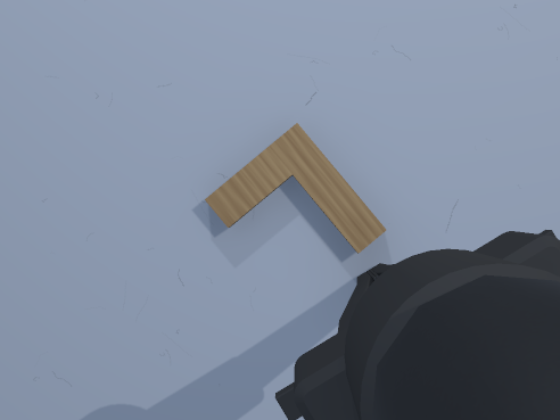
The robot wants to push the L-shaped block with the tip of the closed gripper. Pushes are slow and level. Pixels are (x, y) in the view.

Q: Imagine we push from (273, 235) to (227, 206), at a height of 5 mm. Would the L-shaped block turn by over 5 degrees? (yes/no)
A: yes
